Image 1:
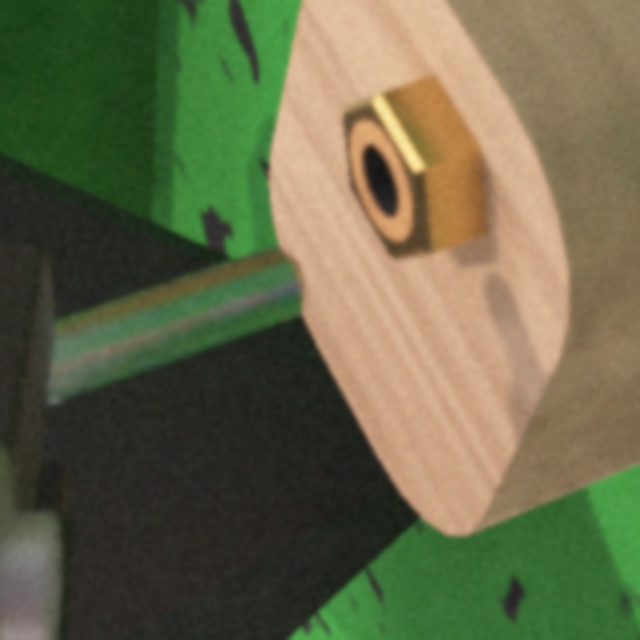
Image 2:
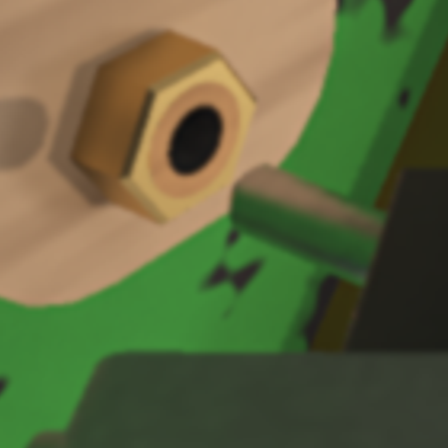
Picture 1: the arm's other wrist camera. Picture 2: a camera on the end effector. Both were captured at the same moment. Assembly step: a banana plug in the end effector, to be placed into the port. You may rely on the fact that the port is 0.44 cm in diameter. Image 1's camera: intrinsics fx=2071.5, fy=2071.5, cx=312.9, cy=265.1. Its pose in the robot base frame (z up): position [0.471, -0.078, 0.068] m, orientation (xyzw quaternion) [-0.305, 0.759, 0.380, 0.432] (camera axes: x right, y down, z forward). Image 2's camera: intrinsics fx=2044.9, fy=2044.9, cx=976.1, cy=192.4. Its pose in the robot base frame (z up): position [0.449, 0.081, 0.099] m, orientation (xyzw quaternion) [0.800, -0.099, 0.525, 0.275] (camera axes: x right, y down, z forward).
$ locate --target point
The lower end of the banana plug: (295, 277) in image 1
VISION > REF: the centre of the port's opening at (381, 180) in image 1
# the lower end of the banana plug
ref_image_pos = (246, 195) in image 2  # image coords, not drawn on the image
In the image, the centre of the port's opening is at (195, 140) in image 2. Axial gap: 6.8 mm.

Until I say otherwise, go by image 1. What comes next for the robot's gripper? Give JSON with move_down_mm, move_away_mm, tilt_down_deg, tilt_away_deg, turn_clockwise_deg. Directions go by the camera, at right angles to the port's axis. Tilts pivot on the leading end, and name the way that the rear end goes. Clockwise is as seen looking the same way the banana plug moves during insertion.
{"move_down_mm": -3.4, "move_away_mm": 0.8, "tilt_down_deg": 0, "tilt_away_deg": 0, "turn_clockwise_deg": 0}
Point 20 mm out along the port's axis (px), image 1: (42, 296)
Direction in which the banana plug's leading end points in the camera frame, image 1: [0.89, -0.31, 0.34]
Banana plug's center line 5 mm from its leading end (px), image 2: (320, 226)
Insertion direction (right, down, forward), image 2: [-0.89, -0.34, 0.30]
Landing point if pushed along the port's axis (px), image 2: (148, 153)
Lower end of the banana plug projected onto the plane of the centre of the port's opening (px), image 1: (406, 237)

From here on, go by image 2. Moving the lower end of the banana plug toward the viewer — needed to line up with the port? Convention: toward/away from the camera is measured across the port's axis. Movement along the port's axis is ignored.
No

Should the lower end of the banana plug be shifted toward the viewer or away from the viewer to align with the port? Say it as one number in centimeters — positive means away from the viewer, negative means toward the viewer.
0.31
